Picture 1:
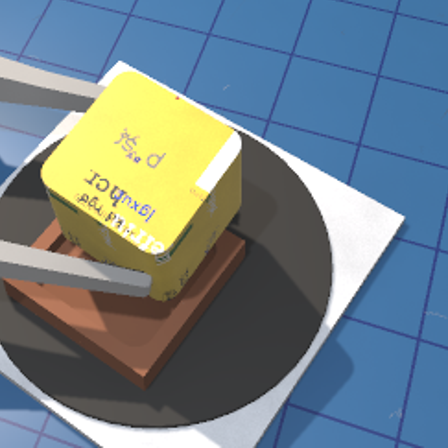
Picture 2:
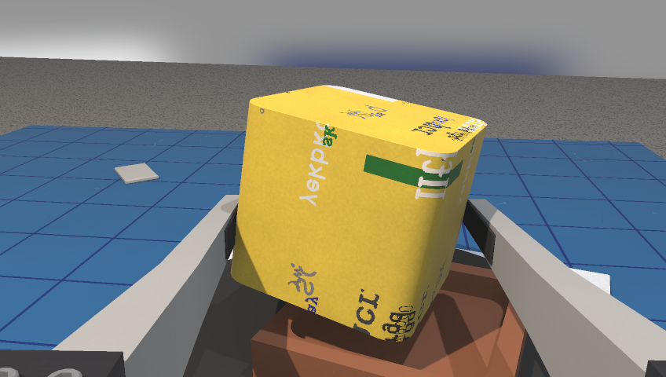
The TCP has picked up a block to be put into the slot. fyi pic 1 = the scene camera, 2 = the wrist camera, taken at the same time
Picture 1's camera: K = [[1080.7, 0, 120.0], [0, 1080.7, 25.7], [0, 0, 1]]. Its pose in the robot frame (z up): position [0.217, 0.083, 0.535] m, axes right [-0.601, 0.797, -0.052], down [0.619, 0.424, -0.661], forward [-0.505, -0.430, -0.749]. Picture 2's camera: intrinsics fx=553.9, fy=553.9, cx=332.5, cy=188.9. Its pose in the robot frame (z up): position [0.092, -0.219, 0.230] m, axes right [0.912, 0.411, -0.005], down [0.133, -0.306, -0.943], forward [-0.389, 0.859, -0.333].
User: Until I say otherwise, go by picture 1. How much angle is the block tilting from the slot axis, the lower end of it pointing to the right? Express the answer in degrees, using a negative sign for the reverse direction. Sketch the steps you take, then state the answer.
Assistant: Lower end at [151, 212]
50 mm back along its center line: [141, 161]
If it were straight, that would be at [147, 143]
The difference has a component of 6.7 px to the left
At about 2.62 px/mm, that's 6.7 / 2.62 = 2.6 mm
Its rear end leans asin(2.6 / 50) = 3° that way, so its lower end points to the right
Answer: 3

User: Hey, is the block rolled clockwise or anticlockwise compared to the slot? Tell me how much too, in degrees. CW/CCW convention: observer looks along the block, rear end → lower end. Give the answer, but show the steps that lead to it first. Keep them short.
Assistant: Across its lower end, its midline runs from [109, 268] to [191, 159]
Matched to the slot, that would run from [109, 268] to [190, 159]
So it's rolled about 0°
Answer: 0°

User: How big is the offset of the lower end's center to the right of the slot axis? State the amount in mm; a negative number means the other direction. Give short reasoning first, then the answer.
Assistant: Lower end at [151, 212], slot at [124, 259]
Gap along the axis ≈ 8.5 mm
Pushed straight in, it lands at [151, 223]
Its miss has a component of 29.8 px to the right
Scale that way ≈ 2.38 px/mm
Offset = 29.8 / 2.38 = 12.5 mm
Answer: 12.5

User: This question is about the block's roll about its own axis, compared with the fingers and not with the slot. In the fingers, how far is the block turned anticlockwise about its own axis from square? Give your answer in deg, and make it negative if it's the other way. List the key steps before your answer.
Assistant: Across its lower end, its midline runs from [109, 268] to [191, 159]
Square in the fingers, that would run from [136, 279] to [164, 150]
So it's rolled about 24° clockwise
Answer: -24

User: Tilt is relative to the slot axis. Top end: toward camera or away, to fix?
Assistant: away

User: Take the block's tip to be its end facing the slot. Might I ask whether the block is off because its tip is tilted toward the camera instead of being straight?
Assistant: No

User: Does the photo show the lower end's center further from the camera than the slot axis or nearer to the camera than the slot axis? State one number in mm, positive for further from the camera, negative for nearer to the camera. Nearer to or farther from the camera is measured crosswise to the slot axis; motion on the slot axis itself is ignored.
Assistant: 16.3

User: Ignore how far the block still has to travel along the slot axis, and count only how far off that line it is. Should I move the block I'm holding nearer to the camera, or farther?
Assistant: I should move it nearer.
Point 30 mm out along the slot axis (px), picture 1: [120, 221]
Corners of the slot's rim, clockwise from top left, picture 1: [111, 176], [224, 244], [139, 354], [24, 275]
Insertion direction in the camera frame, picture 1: [0.05, 0.66, 0.75]
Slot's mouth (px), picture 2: [406, 305]
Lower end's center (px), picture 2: [346, 271]
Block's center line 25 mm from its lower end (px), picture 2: [360, 201]
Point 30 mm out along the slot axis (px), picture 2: [410, 219]
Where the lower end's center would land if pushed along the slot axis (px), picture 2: [346, 293]

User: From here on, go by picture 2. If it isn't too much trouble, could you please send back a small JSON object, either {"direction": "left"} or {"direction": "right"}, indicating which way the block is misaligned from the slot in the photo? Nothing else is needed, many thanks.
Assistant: {"direction": "left"}

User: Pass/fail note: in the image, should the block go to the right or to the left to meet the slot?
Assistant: To the right
